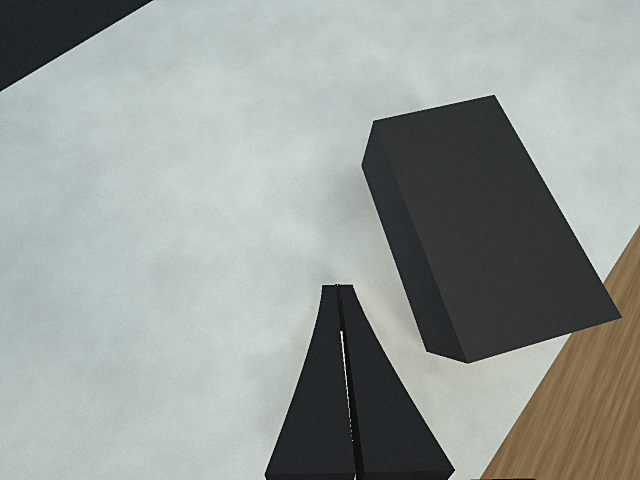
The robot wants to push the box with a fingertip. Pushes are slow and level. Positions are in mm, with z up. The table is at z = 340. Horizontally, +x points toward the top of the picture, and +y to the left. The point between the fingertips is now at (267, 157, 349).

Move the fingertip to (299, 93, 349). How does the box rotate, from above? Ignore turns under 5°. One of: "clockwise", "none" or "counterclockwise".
none

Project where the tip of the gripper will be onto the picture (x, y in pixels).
(446, 232)
